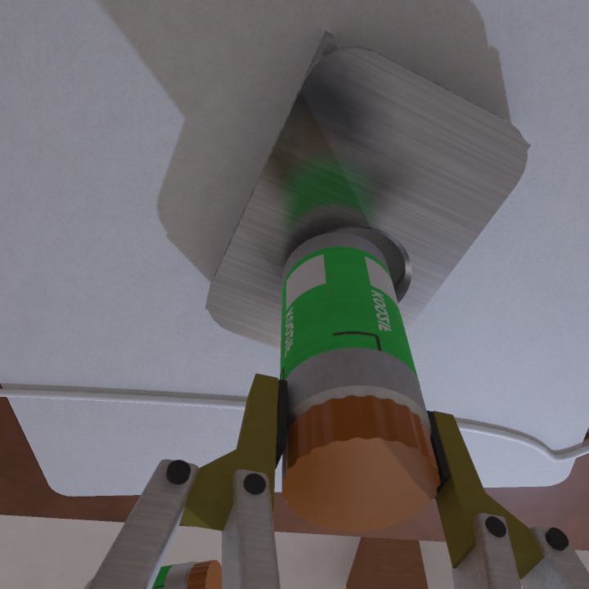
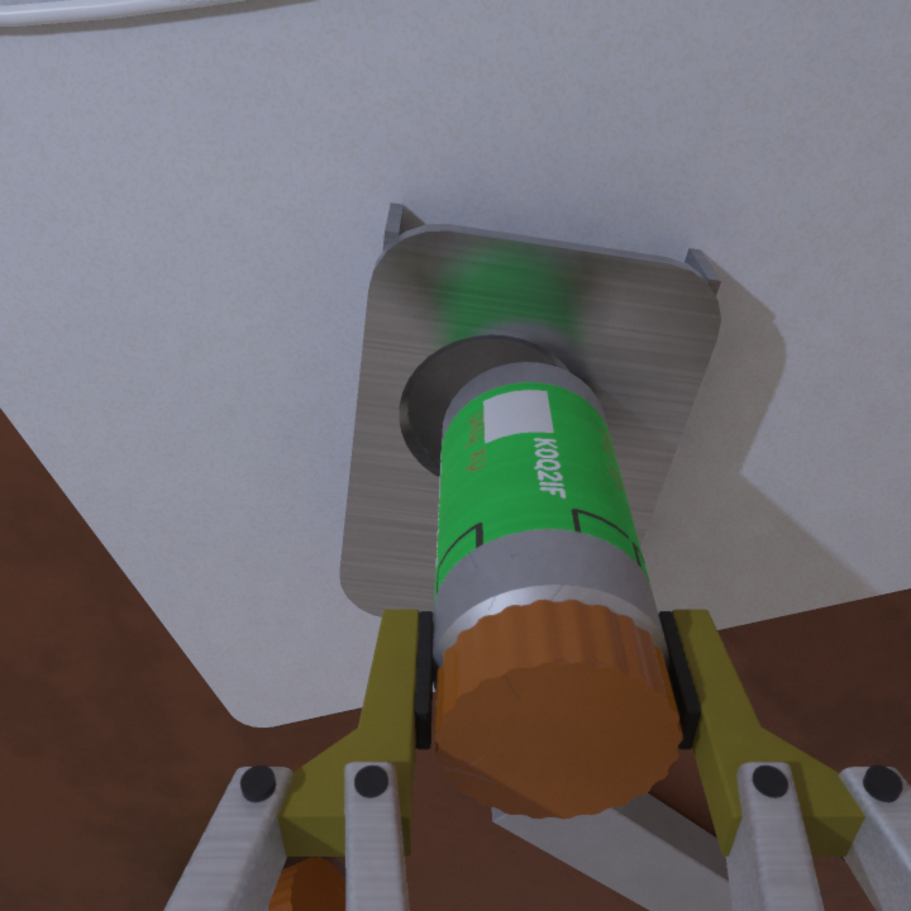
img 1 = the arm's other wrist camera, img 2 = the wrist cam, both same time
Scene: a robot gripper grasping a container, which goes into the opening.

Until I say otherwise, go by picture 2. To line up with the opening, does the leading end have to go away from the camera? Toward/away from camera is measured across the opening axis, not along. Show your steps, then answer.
Picture 2: leading end at (523, 430), opening at (490, 417)
Picture 1: leading end at (335, 275), opening at (352, 277)
Let g be the gap along the axis, d the offset away from picture 2's camera, and s the offset to the right in picture 2
s ≈ 7.4 mm
In picture 2 it looks 3.5 mm out along the axis: 0.54 g + 0.84 d - 0.03 s = 3.5
In picture 1 it looks -1.7 mm out along the axis: 0.56 g - 0.78 d - 0.3 s = -1.7
Solving: g = 3.7 mm, d = 2.0 mm
Answer: no
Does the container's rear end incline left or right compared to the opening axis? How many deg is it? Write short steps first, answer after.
Leading end at (523, 430)
50 mm back along its center line: (539, 575)
If it were straight, that would be at (541, 578)
The difference has a component of 2.1 px left
At about 5.43 px/mm, that's 2.1 / 5.43 = 0.4 mm
Its rear end leans asin(0.4 / 50) = 0° that way
Answer: 0°
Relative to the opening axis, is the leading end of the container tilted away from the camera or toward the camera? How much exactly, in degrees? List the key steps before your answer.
If it were straight, the container would be seen about 34° from end-on
It's seen about 33° from end-on
Its rear end leans 34 - 33 = 1° toward the camera, so its leading end points away from the camera
Answer: 1° away
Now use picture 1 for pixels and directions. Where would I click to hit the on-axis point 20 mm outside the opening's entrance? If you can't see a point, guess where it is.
(358, 309)
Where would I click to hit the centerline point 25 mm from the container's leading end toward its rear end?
(340, 319)
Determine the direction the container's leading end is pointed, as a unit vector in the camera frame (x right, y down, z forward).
[0.00, -0.58, 0.82]
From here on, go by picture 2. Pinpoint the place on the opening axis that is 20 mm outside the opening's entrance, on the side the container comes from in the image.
(493, 466)
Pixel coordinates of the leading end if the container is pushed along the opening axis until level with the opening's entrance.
(522, 421)
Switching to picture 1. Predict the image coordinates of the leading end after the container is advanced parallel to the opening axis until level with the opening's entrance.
(334, 270)
